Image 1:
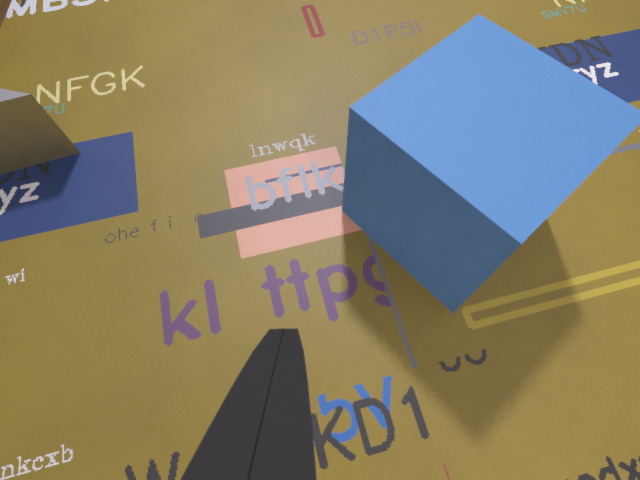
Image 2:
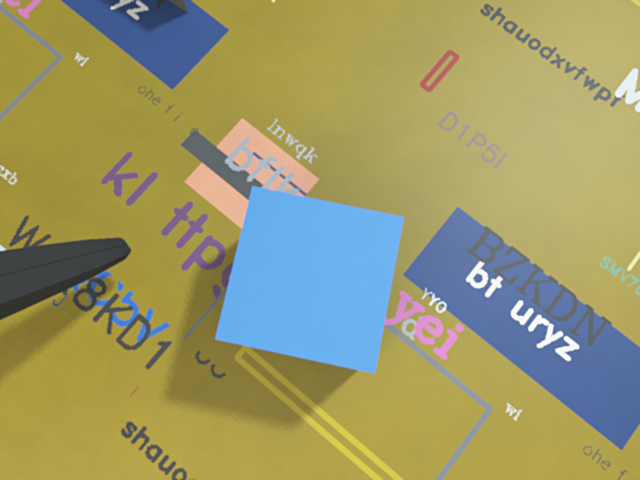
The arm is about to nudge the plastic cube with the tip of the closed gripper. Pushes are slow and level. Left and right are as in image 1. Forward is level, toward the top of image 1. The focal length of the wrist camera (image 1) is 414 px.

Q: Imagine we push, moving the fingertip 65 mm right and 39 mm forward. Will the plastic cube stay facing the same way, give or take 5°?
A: No

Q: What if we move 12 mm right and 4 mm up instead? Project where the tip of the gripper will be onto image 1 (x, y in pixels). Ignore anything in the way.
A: (332, 331)

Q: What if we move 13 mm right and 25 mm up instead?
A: (335, 305)

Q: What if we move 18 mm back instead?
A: (281, 410)

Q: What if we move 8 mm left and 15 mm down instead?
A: (260, 346)
